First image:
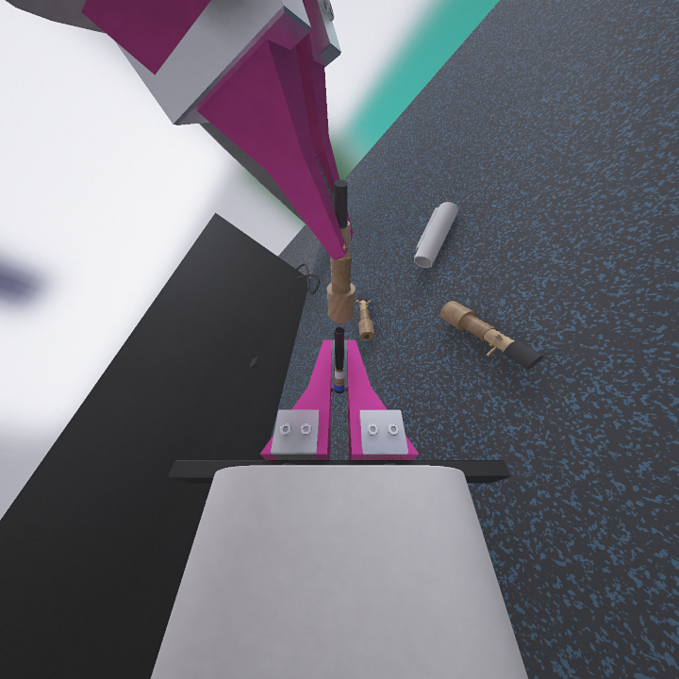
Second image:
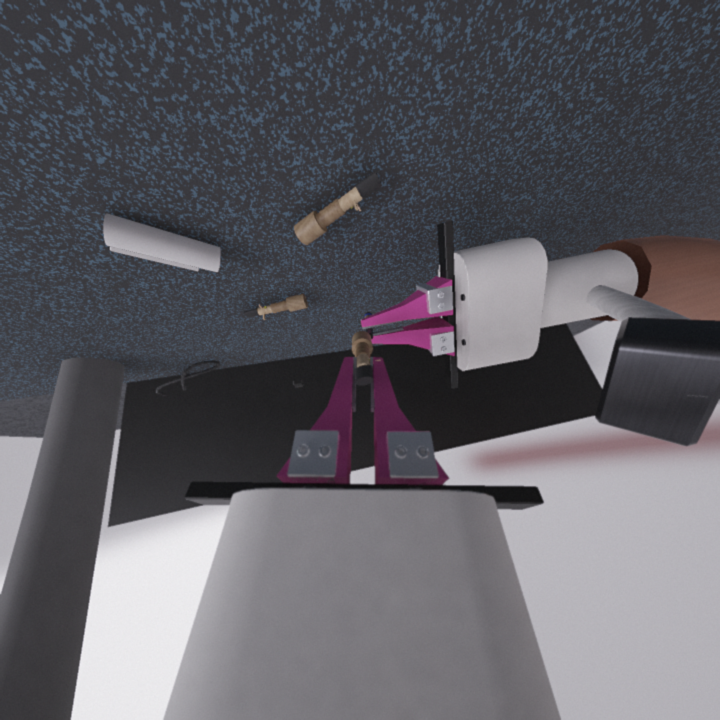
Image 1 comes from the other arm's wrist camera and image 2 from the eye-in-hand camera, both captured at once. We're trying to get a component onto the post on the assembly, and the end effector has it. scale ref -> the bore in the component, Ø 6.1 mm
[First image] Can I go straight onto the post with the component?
No. Move the component 1 mm left and 6 mm to the near side. Then push it straight on.
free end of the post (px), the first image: (339,330)
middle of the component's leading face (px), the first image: (341,314)
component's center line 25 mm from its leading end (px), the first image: (341,274)
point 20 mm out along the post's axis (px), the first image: (339,300)
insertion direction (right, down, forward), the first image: [0.00, 0.68, 0.73]
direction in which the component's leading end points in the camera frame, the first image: [0.01, 0.66, 0.75]
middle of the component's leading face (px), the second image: (361,339)
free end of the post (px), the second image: (369,336)
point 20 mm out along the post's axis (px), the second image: (370,346)
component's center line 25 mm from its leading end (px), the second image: (362,352)
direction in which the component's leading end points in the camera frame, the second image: [-0.02, -0.42, 0.91]
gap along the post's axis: 6 mm
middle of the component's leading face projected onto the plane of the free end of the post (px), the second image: (361,337)
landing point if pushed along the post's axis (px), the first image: (341,322)
